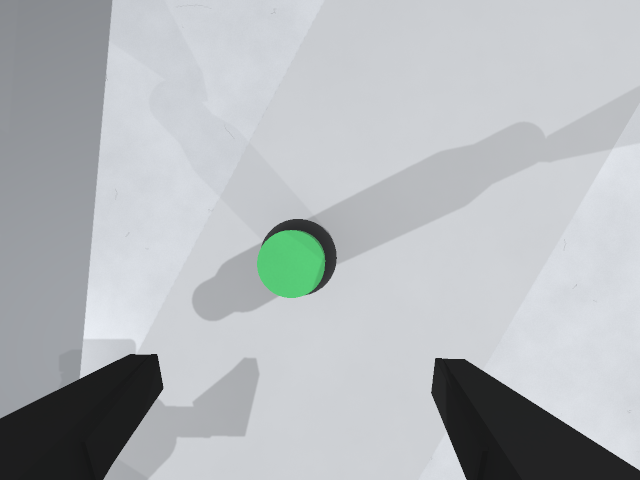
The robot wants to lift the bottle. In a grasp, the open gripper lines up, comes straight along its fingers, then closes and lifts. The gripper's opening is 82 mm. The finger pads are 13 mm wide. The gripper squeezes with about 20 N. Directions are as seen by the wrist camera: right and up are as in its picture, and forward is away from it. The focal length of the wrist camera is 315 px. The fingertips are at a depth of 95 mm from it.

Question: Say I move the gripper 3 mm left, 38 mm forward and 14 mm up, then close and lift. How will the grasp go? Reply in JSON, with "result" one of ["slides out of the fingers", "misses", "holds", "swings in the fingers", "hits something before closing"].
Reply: {"result": "slides out of the fingers"}

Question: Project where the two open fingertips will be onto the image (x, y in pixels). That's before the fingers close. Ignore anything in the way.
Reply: (198, 300) and (392, 302)

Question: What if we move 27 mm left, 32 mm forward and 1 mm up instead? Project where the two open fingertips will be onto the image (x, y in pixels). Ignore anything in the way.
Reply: (136, 336) and (337, 338)

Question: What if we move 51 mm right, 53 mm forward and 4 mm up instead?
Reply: (326, 315) and (502, 317)

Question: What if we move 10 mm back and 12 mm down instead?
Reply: (142, 431) and (446, 437)

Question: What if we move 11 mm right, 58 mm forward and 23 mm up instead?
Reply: (242, 275) and (412, 276)

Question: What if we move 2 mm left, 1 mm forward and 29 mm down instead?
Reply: (155, 460) and (423, 467)

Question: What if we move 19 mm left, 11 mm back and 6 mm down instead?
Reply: (69, 411) and (373, 417)
